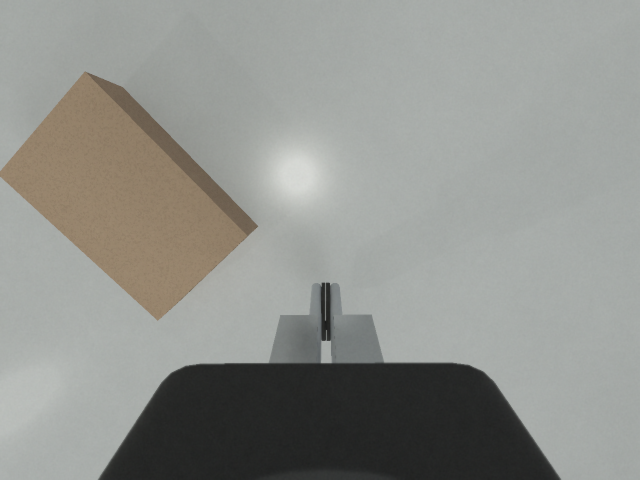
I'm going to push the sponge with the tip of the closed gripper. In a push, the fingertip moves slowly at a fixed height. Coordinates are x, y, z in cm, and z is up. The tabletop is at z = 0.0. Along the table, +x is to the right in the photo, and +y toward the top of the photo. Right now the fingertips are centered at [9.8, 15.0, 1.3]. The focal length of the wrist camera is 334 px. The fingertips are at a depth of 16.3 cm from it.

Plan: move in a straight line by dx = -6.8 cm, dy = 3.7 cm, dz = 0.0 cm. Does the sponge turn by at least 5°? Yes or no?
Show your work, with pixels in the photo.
The push goes from [325, 301] to [180, 226].
In the photo, it goes mostly left.
The center of mass is at [140, 202].
The push's line passes through the center of mass.
Pushing left, through the center of mass, slides it with almost no turn.
Answer: No
